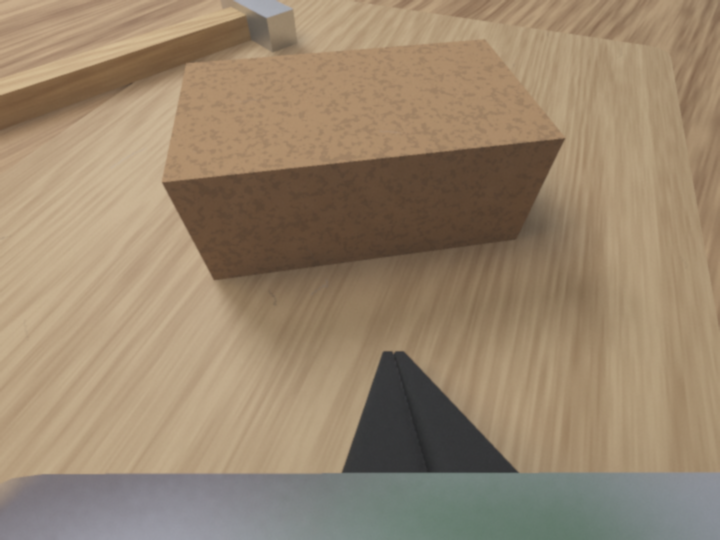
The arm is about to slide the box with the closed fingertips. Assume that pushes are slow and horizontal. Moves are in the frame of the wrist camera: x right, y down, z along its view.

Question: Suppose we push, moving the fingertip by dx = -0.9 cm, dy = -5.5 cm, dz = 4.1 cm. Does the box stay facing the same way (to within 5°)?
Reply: Yes

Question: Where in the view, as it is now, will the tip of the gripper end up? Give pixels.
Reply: [363, 210]

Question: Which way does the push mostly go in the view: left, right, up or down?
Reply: up

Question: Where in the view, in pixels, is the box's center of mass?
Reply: [355, 154]

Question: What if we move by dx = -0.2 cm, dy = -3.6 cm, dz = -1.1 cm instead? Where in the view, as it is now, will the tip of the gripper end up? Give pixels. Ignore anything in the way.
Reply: [387, 250]

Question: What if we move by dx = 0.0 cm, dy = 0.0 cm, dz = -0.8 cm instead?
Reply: [395, 374]

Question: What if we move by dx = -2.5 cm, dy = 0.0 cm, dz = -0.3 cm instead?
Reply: [310, 369]

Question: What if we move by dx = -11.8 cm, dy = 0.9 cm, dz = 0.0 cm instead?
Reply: [15, 396]
